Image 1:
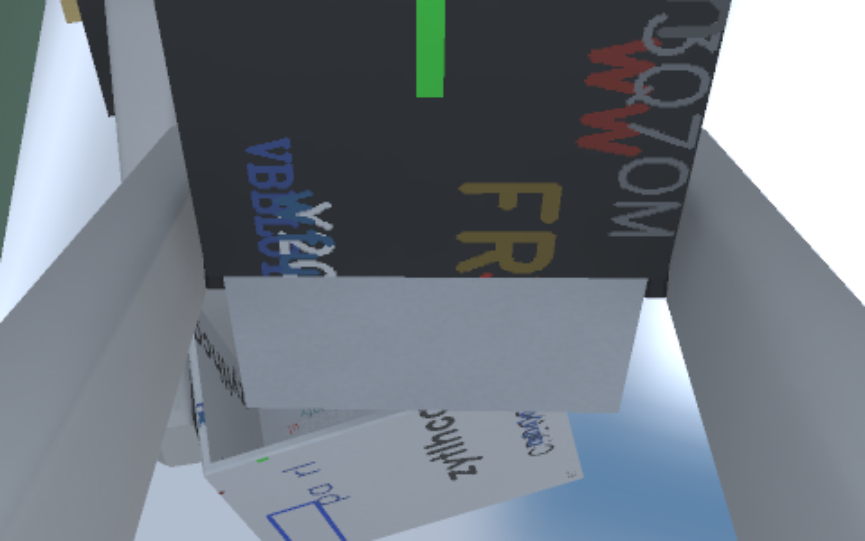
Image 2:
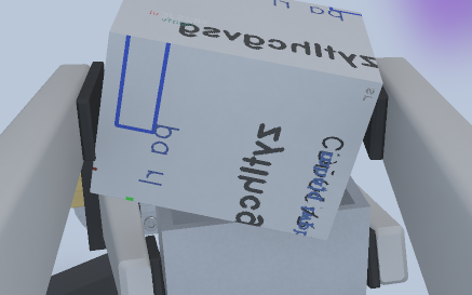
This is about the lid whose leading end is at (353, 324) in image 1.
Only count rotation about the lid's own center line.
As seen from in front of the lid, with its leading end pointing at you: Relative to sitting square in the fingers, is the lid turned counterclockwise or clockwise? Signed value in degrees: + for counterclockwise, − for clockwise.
3

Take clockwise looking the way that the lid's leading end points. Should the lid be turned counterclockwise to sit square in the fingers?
yes

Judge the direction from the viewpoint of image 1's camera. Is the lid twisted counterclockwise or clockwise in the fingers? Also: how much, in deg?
3° counterclockwise

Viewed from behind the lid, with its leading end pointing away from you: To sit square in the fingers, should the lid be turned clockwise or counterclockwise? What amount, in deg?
3° counterclockwise
